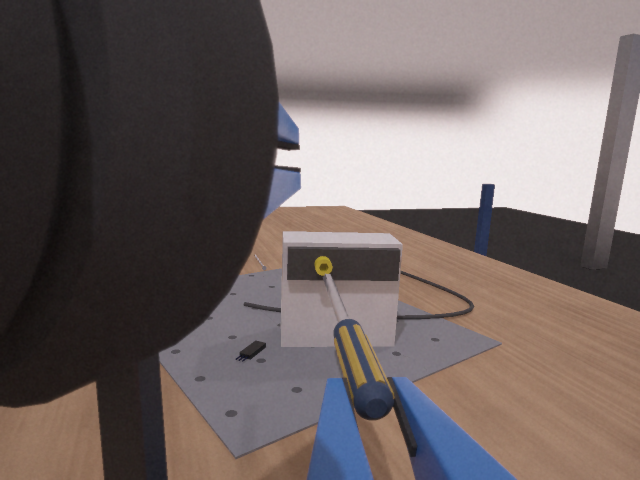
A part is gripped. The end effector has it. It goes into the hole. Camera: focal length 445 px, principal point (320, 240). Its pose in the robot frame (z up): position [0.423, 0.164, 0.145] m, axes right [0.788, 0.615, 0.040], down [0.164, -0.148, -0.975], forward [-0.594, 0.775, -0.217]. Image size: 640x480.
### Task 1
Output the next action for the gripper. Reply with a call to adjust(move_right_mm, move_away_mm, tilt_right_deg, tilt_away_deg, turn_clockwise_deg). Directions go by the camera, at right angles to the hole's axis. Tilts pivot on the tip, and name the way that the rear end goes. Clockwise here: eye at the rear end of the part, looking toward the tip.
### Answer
adjust(0.1, 0.2, 0, 0, 0)
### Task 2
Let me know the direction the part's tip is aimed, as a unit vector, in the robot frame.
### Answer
[-0.69, 0.72, 0.00]
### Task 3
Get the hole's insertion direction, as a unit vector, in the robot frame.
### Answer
[-0.69, 0.72, 0.00]
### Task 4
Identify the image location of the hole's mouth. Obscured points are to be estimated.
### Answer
(323, 267)
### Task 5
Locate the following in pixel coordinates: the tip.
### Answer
(327, 277)
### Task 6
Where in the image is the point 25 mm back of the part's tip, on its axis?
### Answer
(332, 291)
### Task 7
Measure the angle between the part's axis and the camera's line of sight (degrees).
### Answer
19
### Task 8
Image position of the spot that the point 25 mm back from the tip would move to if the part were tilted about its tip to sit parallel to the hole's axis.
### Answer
(332, 291)
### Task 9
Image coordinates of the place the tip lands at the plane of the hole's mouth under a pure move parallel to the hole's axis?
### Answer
(323, 267)
